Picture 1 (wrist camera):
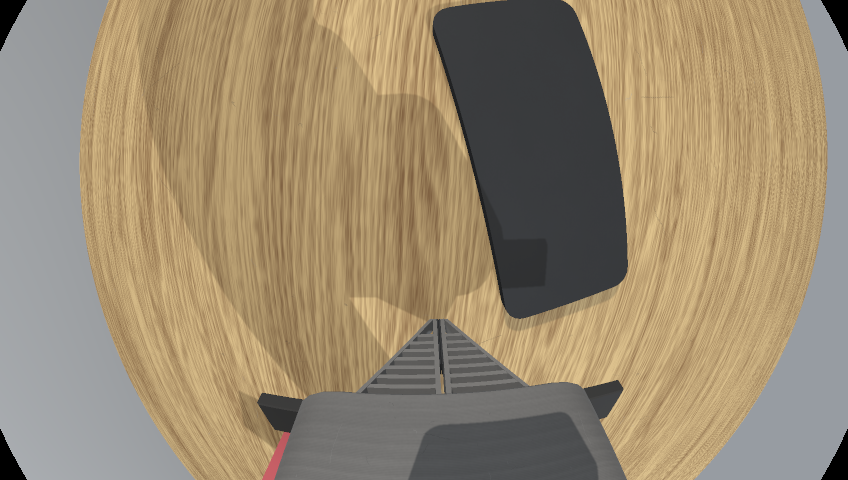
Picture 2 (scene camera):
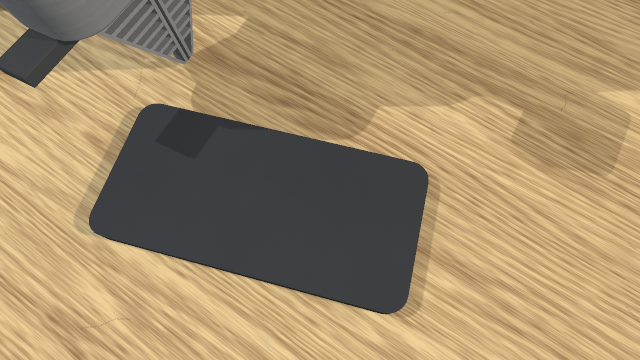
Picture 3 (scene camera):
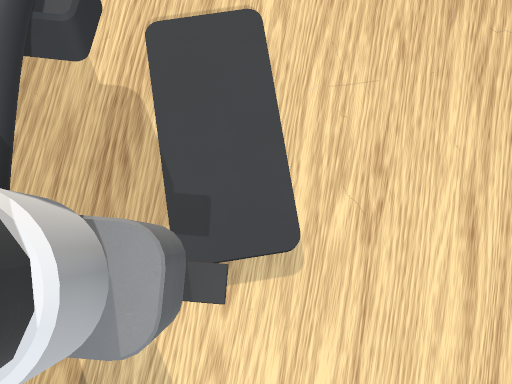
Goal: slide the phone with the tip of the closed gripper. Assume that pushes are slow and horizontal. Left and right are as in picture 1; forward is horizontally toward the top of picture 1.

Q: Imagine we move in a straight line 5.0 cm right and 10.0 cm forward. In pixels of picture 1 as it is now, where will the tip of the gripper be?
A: [548, 121]

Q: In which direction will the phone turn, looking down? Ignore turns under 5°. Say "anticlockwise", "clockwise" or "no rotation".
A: no rotation
